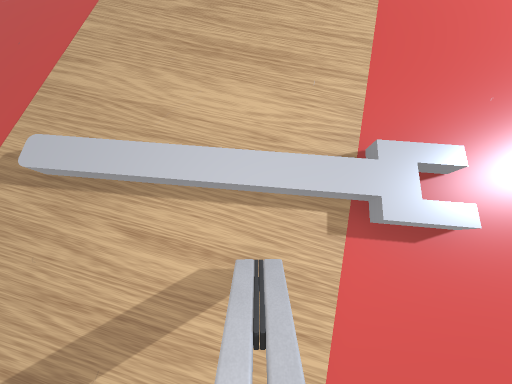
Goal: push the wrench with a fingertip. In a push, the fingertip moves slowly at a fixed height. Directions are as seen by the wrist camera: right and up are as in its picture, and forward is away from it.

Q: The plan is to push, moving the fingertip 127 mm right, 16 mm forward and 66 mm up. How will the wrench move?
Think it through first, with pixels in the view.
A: The push goes from [258, 265] to [453, 155].
In the view, it goes mostly right.
The center of mass is at [258, 171].
The push's line passes below the center of mass.
Pushing right, below the center of mass, turns it counterclockwise.
Answer: It slides, and turns counterclockwise by about 15° (seen from above).
